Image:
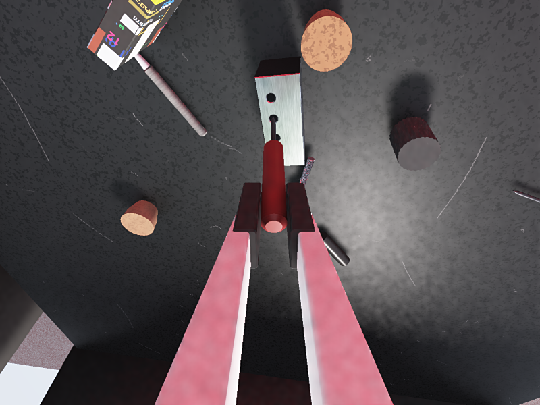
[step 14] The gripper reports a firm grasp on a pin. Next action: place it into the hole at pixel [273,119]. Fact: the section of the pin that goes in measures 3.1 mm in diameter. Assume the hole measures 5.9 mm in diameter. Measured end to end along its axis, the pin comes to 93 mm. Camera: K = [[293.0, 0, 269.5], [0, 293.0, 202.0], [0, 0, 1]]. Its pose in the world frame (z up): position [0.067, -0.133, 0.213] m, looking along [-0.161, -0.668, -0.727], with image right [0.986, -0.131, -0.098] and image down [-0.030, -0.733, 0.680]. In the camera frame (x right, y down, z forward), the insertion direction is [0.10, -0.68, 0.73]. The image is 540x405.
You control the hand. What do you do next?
Tilt the pin's back end 5° left, pivoting on its tip. Shift the pin 6.1 mm away from the camera. Then push it straight in.
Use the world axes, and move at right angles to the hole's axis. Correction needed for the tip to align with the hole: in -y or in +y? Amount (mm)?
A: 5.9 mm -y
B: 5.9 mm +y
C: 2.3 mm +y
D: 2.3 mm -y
A
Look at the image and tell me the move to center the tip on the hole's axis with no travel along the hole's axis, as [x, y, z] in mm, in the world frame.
[-1.5, -5.9, 0.0]
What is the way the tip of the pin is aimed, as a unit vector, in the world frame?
[-0.09, 0.00, -1.00]
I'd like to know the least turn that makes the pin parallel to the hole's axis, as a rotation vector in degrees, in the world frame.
[0, -5, 0]
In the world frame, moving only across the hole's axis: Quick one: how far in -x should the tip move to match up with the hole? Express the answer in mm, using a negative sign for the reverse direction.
1.5
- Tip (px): (273,117)
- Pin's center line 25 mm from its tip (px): (273,138)
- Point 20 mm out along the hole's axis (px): (270,134)
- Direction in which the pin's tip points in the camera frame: [0.01, -0.68, 0.74]
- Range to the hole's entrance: 20.4 cm
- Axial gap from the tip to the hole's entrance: 9.9 mm
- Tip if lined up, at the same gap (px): (272,126)
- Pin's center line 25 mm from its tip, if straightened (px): (269,138)
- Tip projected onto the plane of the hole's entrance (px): (274,110)
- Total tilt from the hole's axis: 5°
